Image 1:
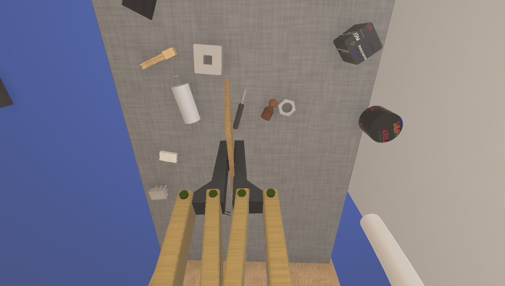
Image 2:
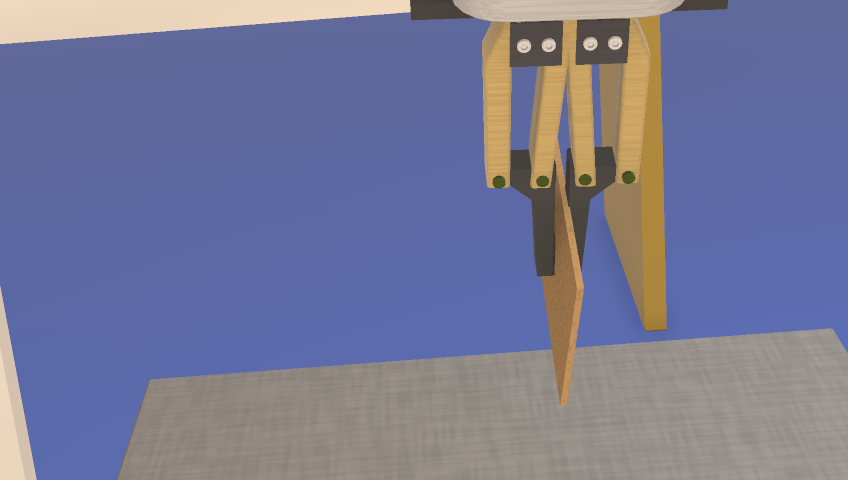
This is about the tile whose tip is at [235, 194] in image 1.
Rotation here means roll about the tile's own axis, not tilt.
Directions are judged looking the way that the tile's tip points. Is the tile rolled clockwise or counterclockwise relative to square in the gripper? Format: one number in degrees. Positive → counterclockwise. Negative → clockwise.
4

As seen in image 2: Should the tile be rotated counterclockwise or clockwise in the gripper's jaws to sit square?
counterclockwise

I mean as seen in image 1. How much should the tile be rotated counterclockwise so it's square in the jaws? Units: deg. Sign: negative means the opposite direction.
-4
